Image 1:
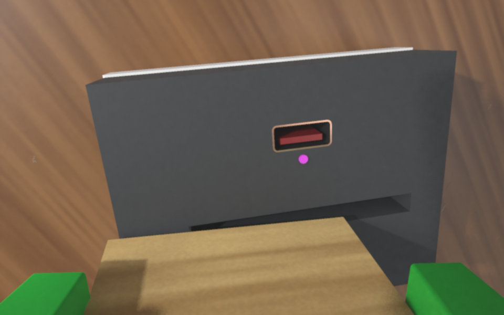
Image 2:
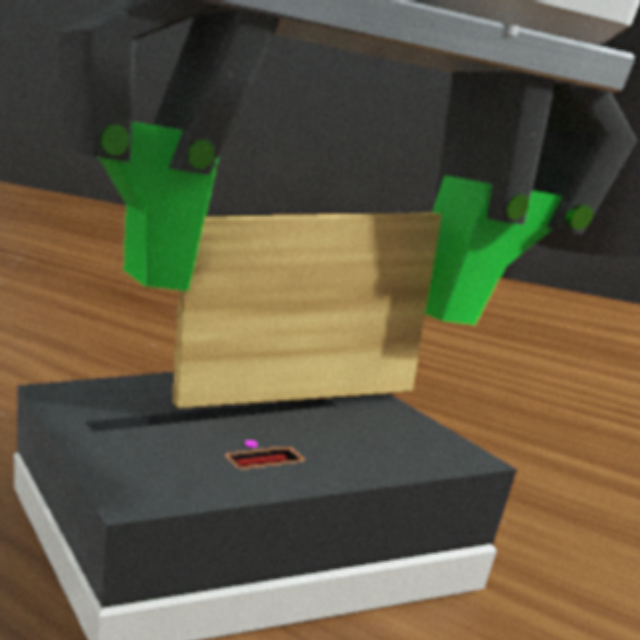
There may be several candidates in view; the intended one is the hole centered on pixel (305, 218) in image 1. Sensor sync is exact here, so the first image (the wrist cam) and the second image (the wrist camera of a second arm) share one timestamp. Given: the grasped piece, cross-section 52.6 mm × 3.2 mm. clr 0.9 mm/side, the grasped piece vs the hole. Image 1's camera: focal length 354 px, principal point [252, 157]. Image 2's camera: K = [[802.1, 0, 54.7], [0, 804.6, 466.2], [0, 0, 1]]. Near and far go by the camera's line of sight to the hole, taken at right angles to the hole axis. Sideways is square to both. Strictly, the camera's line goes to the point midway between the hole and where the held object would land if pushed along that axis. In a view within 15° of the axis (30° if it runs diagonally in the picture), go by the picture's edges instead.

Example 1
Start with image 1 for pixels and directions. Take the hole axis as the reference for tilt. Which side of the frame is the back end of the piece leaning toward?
Left

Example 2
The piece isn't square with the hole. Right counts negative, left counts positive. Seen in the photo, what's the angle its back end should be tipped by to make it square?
-2°

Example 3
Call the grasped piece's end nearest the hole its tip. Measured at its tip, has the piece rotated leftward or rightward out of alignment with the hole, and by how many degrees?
Rightward, 2°

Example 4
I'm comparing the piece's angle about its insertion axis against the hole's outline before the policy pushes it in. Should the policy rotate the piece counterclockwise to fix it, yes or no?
Yes.

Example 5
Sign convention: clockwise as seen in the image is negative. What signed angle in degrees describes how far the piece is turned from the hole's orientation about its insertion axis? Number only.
-3

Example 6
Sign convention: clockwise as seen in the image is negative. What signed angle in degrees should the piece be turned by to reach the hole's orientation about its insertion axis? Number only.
3

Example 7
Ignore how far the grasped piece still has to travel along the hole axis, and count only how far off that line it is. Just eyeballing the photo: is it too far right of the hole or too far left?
It's too far left.

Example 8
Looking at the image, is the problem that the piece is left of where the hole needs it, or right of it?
It's left of it.

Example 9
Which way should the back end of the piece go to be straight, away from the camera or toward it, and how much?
Toward the camera, 6 degrees.
